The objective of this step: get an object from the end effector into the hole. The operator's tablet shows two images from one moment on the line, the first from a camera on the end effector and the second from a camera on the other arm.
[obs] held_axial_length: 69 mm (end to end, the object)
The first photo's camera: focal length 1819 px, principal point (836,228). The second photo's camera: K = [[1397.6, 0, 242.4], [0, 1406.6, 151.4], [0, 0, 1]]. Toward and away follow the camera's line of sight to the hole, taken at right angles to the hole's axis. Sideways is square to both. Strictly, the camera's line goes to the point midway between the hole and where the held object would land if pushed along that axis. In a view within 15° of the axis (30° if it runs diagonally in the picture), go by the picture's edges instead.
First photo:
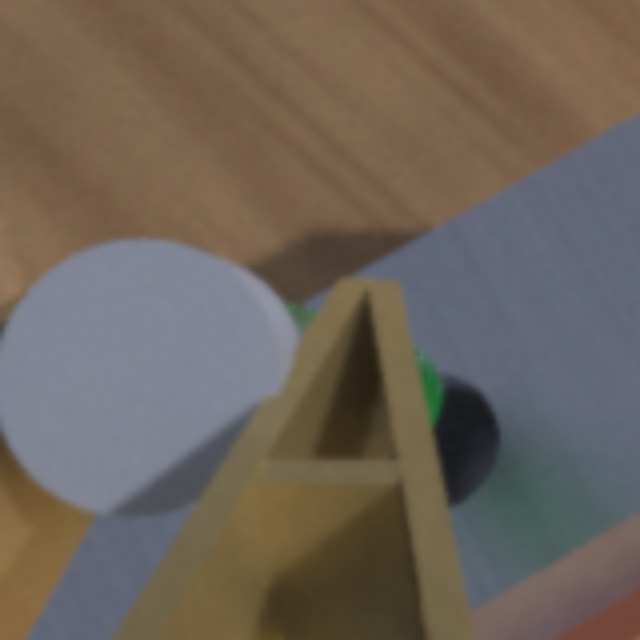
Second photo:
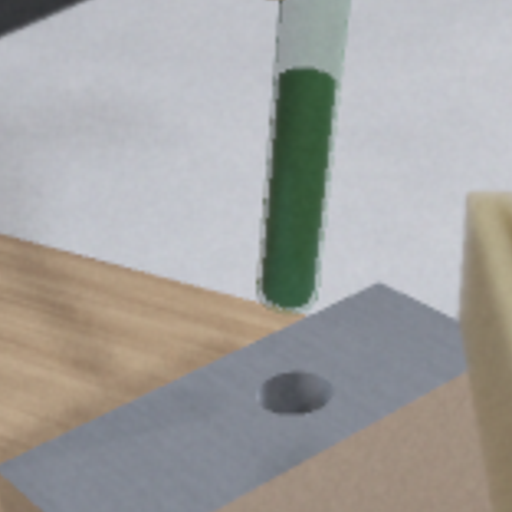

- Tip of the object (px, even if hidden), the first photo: (381,396)
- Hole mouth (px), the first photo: (429,441)
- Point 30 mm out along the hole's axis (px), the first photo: (330,382)
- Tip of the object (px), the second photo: (286,297)
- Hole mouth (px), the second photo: (294,393)
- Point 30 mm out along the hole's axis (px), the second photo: (281,223)
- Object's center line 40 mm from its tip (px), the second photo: (308,68)
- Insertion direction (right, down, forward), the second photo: [0.08, 0.92, 0.39]
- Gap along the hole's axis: 16.5 mm
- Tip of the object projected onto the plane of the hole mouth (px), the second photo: (293,388)
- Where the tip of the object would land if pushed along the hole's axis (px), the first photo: (430,427)
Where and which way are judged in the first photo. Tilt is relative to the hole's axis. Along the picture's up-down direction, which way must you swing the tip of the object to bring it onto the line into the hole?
Downward
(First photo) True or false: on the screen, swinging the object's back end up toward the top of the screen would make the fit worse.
False
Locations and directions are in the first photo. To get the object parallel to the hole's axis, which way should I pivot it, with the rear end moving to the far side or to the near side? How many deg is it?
Far side, 10°
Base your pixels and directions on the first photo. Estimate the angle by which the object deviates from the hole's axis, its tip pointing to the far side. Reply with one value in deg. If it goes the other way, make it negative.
+10
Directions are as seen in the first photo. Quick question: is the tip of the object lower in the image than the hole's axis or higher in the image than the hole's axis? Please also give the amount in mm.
Higher, 1.1 mm
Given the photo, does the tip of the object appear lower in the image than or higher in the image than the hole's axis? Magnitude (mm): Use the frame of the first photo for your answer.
Higher, 1.1 mm
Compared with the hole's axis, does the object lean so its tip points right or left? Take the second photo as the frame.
Left
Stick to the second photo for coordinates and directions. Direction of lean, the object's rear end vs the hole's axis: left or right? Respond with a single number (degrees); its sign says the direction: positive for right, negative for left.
+8
